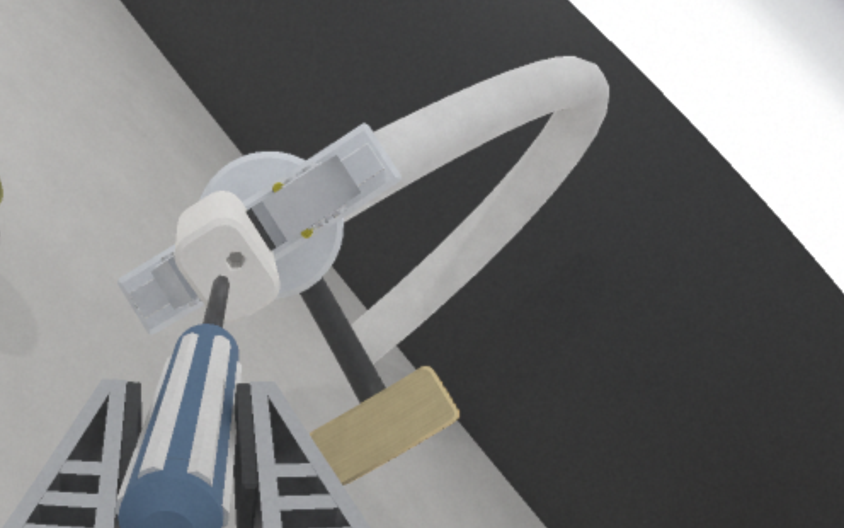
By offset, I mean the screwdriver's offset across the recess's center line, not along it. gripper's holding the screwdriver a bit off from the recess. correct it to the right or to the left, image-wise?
to the right
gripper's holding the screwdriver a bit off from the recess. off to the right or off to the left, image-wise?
to the left
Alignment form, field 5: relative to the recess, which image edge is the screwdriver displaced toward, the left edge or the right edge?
Left edge
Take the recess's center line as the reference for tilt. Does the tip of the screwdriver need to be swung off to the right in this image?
No.
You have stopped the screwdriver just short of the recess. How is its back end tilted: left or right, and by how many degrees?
Left, 3°
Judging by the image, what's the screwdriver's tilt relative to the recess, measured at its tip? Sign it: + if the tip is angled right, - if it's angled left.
3°
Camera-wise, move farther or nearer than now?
Nearer
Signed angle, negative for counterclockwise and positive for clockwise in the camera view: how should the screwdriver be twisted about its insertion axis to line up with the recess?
-15°
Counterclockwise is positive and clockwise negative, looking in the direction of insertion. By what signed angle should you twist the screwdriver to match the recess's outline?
+15°
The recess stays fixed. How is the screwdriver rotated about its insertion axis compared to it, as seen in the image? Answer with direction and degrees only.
clockwise 15 degrees
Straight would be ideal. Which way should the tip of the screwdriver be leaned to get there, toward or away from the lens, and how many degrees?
Toward the lens, 8°
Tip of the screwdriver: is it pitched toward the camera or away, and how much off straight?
Away, 8°
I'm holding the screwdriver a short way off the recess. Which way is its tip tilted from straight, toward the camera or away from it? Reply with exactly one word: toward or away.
away
